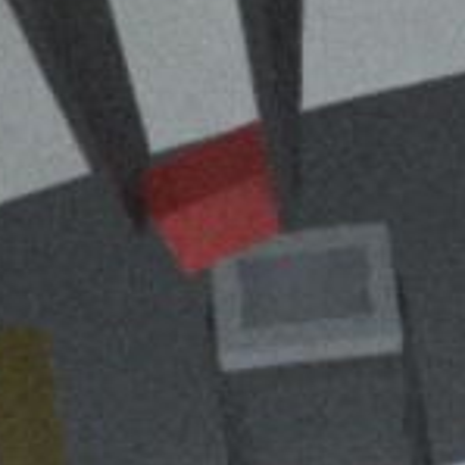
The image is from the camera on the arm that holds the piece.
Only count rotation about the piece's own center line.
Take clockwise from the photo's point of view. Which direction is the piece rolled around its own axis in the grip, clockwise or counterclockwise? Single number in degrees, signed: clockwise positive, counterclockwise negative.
-26.2
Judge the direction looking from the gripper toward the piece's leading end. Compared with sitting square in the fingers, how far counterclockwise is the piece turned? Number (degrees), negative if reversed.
26.2
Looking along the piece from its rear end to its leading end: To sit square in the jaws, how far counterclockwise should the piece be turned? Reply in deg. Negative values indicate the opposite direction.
-26.2
